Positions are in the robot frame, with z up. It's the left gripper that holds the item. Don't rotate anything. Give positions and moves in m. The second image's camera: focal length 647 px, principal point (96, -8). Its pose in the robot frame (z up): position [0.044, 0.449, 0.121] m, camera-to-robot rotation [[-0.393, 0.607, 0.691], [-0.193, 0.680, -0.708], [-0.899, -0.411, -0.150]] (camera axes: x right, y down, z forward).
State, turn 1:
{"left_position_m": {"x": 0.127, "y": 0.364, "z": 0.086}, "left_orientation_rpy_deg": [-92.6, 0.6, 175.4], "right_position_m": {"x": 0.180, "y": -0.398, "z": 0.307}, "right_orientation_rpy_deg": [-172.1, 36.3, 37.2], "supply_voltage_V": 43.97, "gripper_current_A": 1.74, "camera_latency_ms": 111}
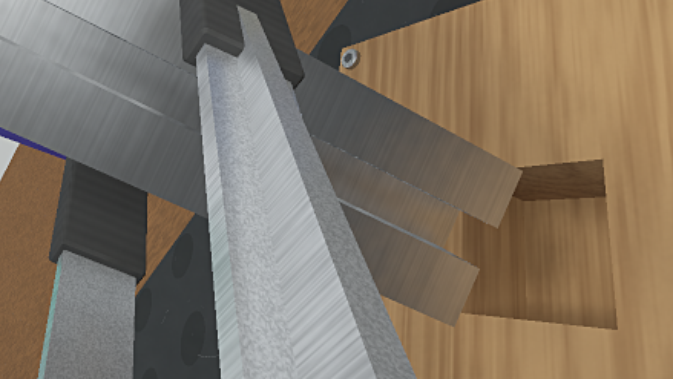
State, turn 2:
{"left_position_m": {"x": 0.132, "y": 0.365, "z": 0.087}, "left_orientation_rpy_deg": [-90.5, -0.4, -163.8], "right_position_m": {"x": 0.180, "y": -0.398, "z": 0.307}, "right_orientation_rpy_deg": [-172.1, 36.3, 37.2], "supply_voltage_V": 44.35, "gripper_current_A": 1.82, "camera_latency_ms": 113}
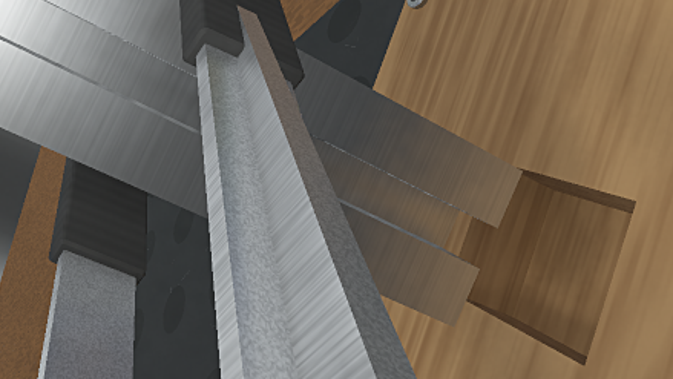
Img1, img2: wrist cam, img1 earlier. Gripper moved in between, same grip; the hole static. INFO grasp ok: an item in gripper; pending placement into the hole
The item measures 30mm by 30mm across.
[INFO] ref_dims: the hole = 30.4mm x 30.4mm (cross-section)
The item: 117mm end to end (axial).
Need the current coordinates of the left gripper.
{"x": 0.132, "y": 0.365, "z": 0.087}

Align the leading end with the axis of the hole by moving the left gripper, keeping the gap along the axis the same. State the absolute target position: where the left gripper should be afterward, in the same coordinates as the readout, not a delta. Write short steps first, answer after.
Now at {"x": 0.132, "y": 0.365, "z": 0.087}
Move by {"x": -0.005, "y": 0.001, "z": 0.000}
x: 0.132 - 0.005 = 0.127
y: 0.365 + 0.001 = 0.366
z: 0.087 + 0.000 = 0.087
So: {"x": 0.127, "y": 0.366, "z": 0.087}

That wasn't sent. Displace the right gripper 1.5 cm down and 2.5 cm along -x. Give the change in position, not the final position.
{"x": -0.025, "y": 0.000, "z": -0.015}

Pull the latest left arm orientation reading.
[-90.5, -0.4, -163.8]
